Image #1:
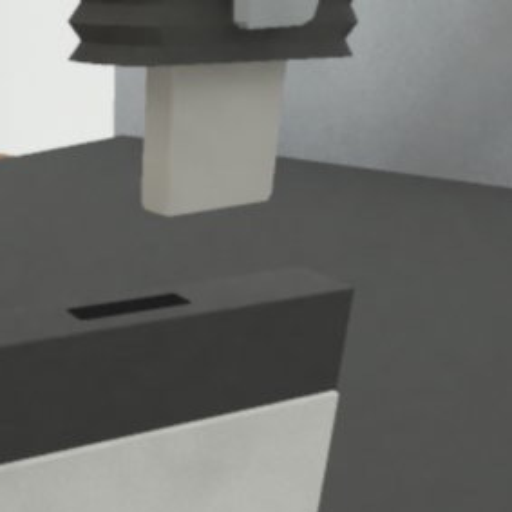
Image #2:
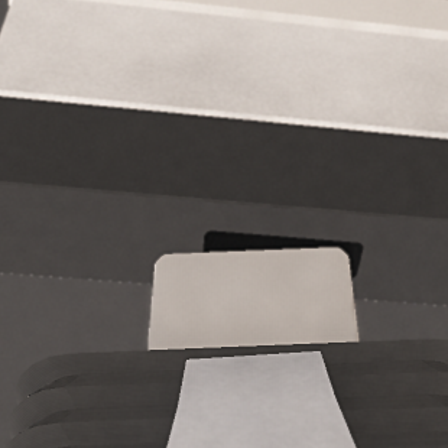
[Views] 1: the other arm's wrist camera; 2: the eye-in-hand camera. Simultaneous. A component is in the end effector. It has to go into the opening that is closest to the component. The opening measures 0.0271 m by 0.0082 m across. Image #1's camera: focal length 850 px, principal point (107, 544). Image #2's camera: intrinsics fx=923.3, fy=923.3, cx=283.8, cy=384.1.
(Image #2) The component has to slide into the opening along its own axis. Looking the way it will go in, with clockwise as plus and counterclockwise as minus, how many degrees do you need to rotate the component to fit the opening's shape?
+8.7°
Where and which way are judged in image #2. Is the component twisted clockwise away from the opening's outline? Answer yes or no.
No
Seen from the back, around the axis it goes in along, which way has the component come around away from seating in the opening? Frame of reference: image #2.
Counterclockwise
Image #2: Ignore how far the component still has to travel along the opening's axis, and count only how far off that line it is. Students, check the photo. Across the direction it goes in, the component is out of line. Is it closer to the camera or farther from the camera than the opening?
Closer
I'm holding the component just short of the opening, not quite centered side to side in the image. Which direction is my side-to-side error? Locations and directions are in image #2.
Leftward.
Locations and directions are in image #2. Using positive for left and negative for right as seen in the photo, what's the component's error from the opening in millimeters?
+4.7 mm
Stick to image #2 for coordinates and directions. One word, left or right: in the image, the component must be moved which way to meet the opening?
right
